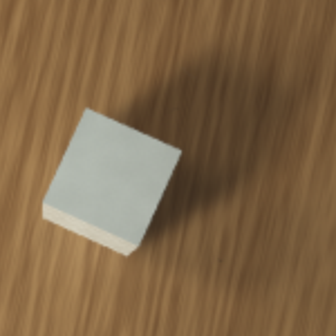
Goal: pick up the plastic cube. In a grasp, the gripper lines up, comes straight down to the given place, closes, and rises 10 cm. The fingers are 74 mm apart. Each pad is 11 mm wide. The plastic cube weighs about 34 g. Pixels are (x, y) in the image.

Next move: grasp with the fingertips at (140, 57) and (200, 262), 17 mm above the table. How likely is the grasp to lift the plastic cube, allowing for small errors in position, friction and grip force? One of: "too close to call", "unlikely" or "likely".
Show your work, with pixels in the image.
Way in: clear.
The fingers overlap it by 17 mm from their tips.
They meet a corner or a slope.
That's too steep for friction to hold.
Answer: unlikely
